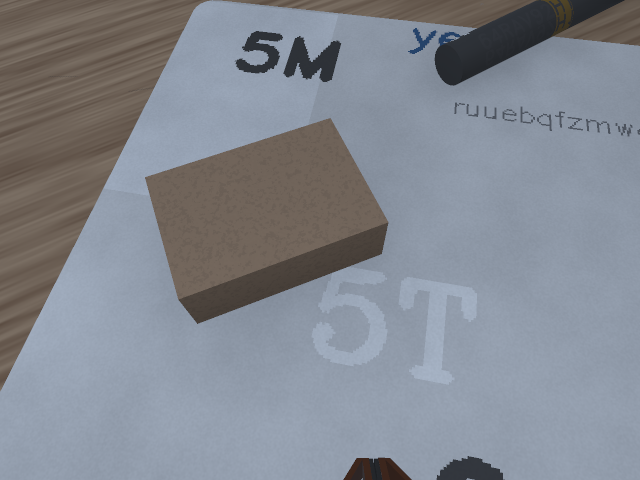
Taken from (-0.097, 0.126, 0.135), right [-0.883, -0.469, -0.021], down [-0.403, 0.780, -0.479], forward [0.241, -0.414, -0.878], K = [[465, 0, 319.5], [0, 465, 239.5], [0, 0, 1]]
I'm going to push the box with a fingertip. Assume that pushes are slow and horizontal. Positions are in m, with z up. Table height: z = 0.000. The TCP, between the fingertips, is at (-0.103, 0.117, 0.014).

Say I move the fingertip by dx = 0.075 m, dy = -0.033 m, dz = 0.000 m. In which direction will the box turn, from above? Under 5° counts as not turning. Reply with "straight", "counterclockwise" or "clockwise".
clockwise
